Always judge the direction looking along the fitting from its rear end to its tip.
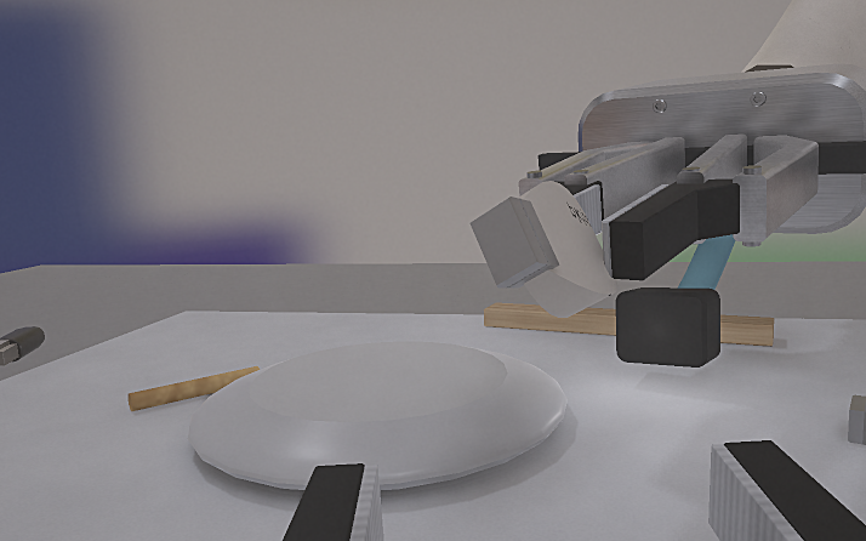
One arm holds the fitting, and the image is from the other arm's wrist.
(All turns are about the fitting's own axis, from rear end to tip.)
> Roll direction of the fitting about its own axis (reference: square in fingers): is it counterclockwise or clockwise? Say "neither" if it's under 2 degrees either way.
clockwise

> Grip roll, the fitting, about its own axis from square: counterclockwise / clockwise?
clockwise
